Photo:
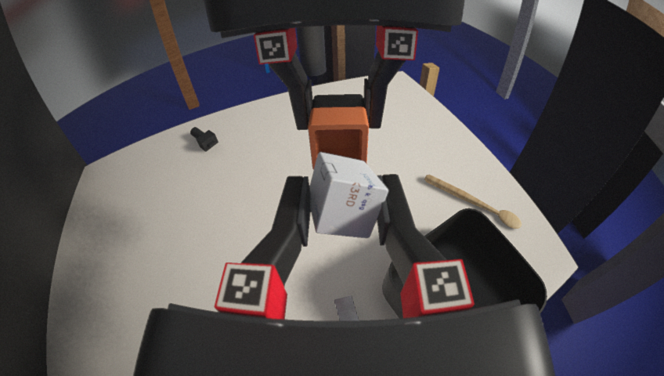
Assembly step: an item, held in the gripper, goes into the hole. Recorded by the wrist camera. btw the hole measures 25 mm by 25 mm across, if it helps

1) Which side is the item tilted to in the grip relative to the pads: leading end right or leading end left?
Left
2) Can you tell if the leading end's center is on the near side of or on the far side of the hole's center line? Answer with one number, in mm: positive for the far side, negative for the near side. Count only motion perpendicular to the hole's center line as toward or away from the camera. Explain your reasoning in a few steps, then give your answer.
Leading end at [335, 179], hole at [338, 149]
Gap along the axis ≈ 21.6 mm
Pushed straight in, it lands at [336, 152]
Its miss has a component of 3.7 px to the far side
Scale that way ≈ 1.47 px/mm
Offset = 3.7 / 1.47 = 2.5 mm
Answer: 2.5
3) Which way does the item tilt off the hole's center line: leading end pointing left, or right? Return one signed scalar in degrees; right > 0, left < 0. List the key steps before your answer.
Leading end at [335, 179]
30 mm back along its center line: [351, 210]
If it were straight, that would be at [335, 228]
The difference has a component of 15.6 px right
At about 2.51 px/mm, that's 15.6 / 2.51 = 6.2 mm
Its back end leans asin(6.2 / 30) = 12° that way, so its leading end points left
Answer: -12
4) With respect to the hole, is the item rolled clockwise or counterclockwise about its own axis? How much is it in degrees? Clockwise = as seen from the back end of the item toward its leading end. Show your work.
Across its leading end, its midline runs from [313, 175] to [357, 182]
Matched to the hole, that would run from [312, 182] to [358, 175]
So it's rolled about 19° clockwise
Answer: 19° clockwise
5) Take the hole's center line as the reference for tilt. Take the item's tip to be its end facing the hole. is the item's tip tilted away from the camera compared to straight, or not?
yes
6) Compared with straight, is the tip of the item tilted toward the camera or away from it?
The tip is tilted 18° away from the camera.
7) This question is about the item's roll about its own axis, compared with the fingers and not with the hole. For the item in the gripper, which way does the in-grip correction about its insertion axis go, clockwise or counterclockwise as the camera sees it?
counterclockwise
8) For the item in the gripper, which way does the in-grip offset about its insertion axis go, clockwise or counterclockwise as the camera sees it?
clockwise
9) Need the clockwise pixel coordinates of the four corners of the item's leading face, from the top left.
[319, 152], [364, 162], [350, 202], [307, 196]
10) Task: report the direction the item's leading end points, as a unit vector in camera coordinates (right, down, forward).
[-0.19, -0.44, 0.88]
